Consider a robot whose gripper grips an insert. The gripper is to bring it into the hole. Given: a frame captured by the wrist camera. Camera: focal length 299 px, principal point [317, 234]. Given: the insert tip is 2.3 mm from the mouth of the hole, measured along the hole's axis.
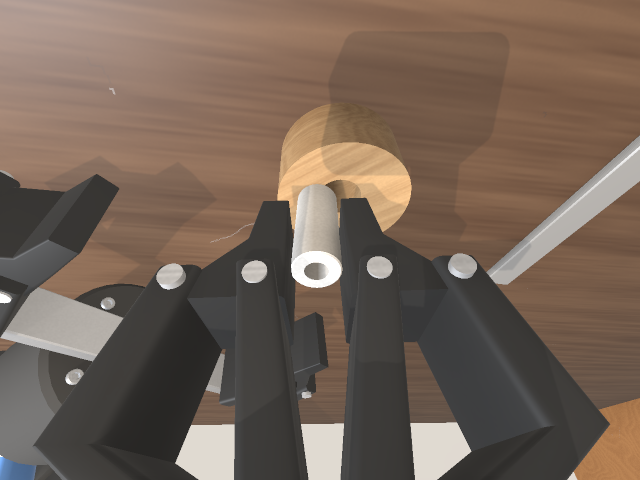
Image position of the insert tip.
[317, 201]
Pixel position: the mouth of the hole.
[339, 196]
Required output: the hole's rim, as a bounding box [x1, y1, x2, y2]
[318, 179, 361, 212]
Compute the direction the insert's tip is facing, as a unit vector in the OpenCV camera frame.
[0.00, -0.62, 0.78]
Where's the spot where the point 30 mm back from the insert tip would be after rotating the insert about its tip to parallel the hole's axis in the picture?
[320, 281]
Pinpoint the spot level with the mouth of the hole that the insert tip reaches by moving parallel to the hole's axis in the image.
[317, 196]
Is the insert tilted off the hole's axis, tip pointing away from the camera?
yes
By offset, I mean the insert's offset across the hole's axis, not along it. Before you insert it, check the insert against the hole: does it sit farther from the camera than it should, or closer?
Closer
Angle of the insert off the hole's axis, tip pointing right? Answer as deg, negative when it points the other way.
1
